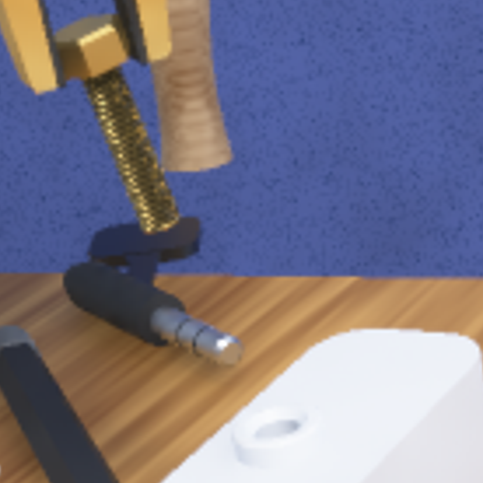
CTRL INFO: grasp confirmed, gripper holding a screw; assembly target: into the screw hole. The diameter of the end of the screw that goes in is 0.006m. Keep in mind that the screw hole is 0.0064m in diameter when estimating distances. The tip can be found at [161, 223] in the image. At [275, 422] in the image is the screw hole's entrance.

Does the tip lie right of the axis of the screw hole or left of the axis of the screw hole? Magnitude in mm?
Left, 8.9 mm
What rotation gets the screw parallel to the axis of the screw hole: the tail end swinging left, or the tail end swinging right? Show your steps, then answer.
Tip at [161, 223]
30 mm back along its center line: [82, 28]
If it were straight, that would be at [111, 18]
The difference has a component of 30.5 px left
At about 7.53 px/mm, that's 30.5 / 7.53 = 4.1 mm
Its tail end leans asin(4.1 / 30) = 8° that way, so its tip points right
Answer: Right
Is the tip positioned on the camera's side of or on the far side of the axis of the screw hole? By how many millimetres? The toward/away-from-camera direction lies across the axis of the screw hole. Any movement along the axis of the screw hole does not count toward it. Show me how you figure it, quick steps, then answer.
Tip at [161, 223], screw hole at [275, 422]
Gap along the axis ≈ 22.8 mm
Pushed straight in, it lands at [196, 366]
Its miss has a component of 72.6 px away from the camera
Scale that way ≈ 3.06 px/mm
Offset = 72.6 / 3.06 = 23.7 mm
Answer: Far side, 23.7 mm
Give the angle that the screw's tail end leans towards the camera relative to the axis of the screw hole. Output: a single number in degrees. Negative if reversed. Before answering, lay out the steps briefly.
If it were straight, the screw would be seen about 70° from end-on
It's seen about 68° from end-on
Its tail end leans 70 - 68 = 2° towards the camera, so its tip points away from the camera
Answer: 2
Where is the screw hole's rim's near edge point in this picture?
[278, 433]
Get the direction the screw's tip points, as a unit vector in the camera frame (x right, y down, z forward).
[0.28, 0.84, 0.46]
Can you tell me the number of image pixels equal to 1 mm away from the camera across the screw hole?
3.3
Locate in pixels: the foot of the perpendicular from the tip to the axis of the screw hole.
[240, 270]
